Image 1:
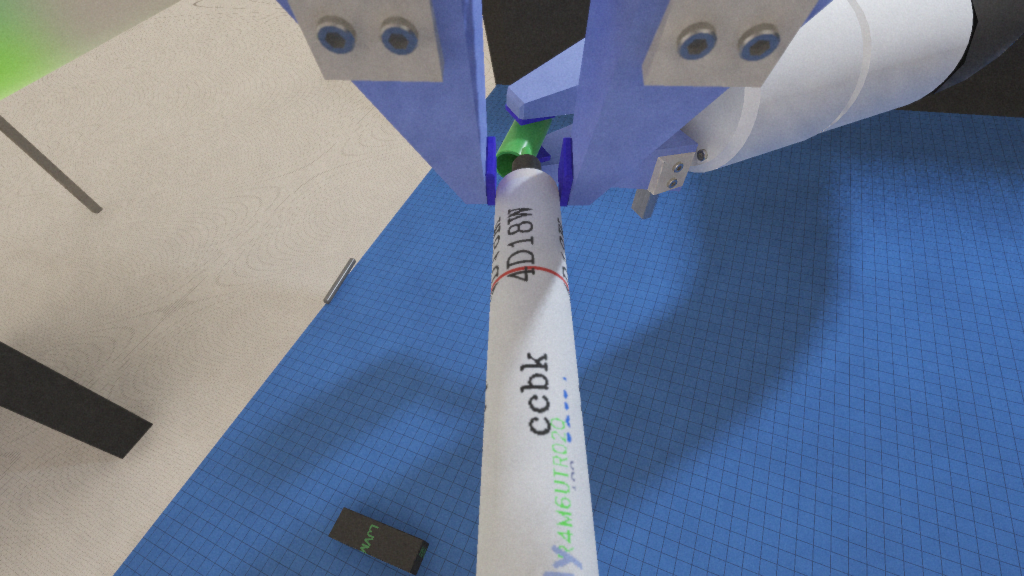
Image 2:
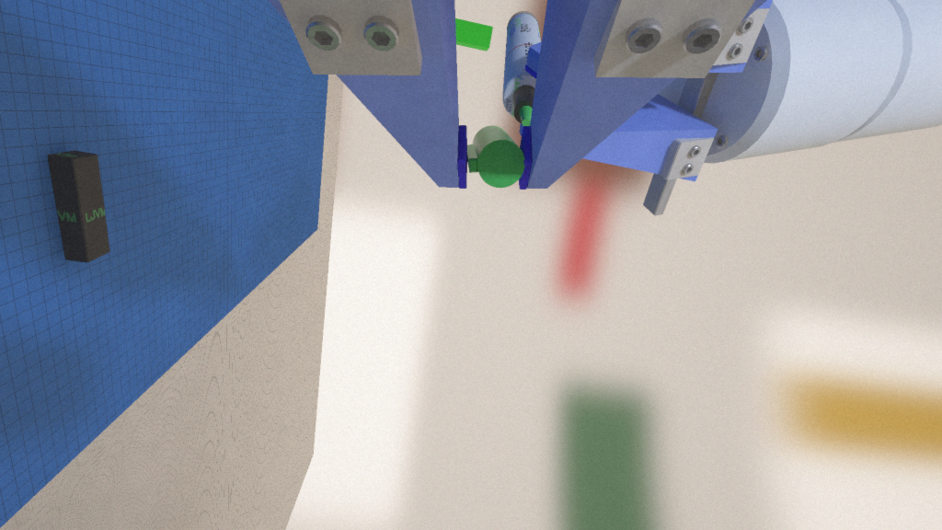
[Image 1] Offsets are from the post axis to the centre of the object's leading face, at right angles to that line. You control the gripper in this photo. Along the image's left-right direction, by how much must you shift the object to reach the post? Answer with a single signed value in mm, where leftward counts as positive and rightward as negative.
-5 mm
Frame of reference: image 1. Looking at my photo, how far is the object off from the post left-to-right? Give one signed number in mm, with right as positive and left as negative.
-5 mm
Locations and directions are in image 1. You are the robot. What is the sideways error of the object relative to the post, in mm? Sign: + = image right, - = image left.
-5 mm
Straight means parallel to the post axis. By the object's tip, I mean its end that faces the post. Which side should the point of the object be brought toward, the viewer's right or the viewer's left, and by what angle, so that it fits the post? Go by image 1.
The viewer's right, 17°
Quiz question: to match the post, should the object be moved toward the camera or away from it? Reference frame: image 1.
Toward it
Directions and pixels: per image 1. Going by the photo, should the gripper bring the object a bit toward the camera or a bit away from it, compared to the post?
A bit toward the camera, 11 mm.
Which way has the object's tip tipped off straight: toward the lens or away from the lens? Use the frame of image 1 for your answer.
Away from the lens, by 6°.
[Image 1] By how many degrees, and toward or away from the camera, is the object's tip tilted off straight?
6 degrees, away from the camera.
